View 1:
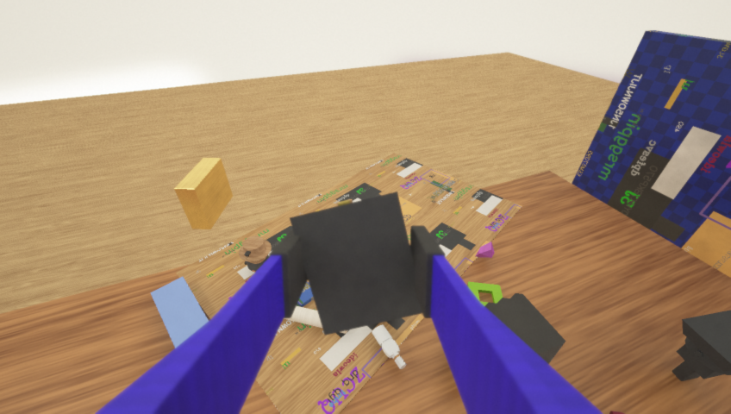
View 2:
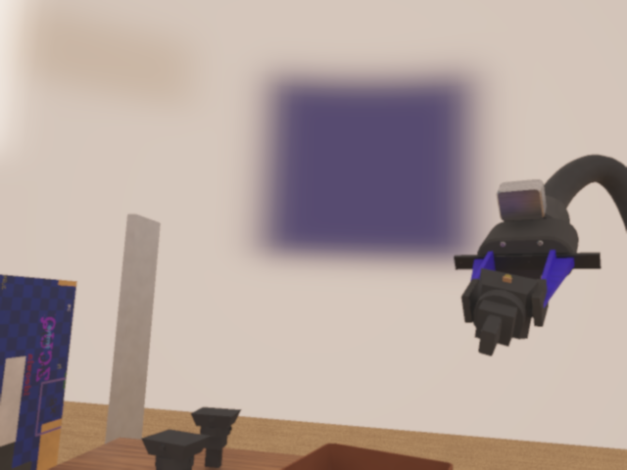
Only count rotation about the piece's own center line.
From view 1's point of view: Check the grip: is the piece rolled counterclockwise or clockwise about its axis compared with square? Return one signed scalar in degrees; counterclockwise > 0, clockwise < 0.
14
